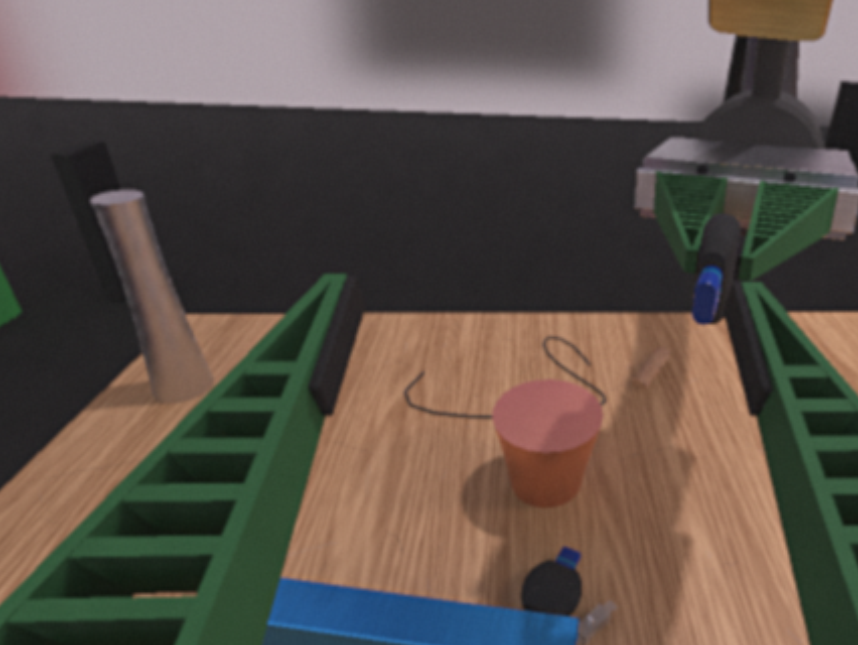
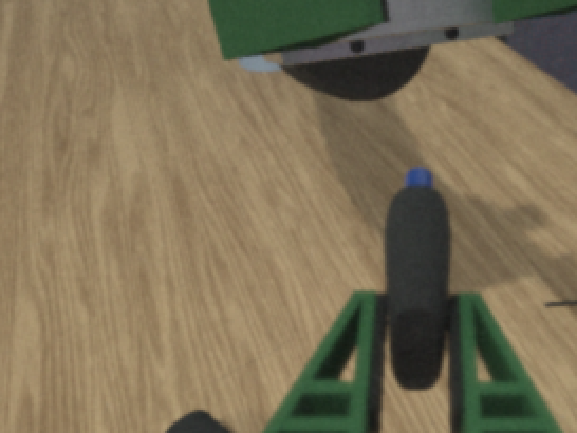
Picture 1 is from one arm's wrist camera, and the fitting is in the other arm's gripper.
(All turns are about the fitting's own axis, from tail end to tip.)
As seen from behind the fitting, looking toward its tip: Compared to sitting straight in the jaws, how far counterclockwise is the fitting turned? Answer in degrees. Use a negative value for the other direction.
1
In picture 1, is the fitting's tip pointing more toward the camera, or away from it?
toward
